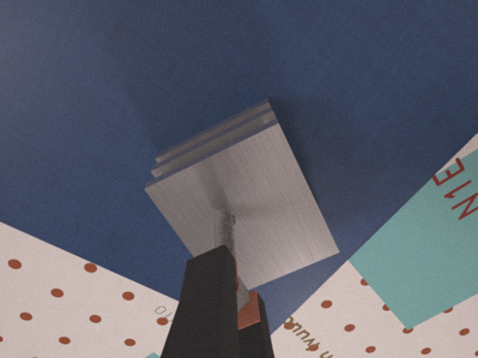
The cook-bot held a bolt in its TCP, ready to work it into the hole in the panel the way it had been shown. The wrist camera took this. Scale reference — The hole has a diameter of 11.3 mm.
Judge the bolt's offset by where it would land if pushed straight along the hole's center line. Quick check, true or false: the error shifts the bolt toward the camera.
True
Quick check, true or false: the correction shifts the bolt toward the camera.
False
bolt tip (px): (223, 216)
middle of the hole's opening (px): (225, 220)
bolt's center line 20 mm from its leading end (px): (224, 238)
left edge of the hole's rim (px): (215, 221)
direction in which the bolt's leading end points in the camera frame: [-0.05, -0.46, 0.89]
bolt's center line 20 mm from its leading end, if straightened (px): (224, 238)
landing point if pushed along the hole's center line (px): (223, 212)
